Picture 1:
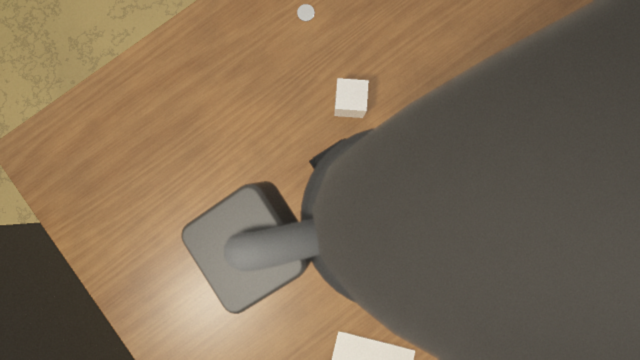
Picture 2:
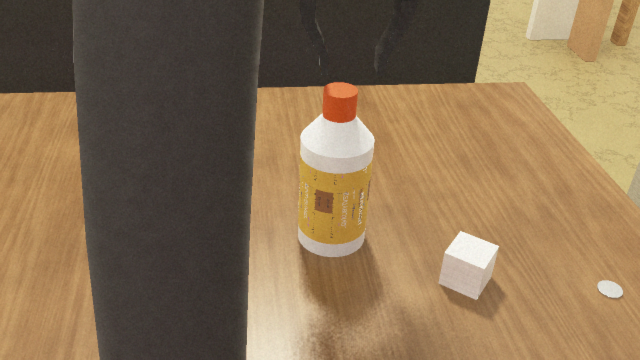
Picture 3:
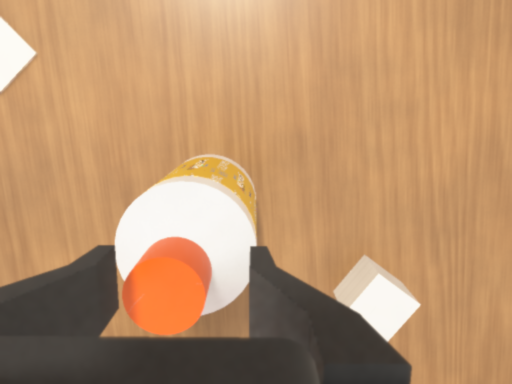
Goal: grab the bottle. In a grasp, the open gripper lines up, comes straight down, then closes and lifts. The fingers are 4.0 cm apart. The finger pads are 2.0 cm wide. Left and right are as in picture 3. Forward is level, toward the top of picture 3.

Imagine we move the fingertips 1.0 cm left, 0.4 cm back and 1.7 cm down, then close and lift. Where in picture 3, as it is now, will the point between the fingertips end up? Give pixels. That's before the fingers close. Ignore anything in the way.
[163, 269]

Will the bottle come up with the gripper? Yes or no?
Yes

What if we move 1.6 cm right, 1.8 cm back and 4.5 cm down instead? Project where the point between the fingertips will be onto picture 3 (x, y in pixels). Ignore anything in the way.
[240, 275]

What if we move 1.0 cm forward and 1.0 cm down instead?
[188, 236]

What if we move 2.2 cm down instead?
[193, 253]
